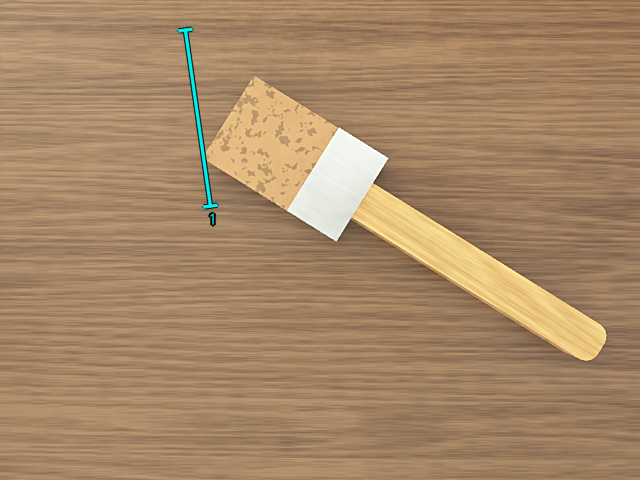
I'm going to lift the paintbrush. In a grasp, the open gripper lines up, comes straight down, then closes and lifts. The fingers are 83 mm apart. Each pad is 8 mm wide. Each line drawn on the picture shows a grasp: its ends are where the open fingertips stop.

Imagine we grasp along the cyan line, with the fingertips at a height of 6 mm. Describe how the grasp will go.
A finger catches its edge, and pushes it aside.
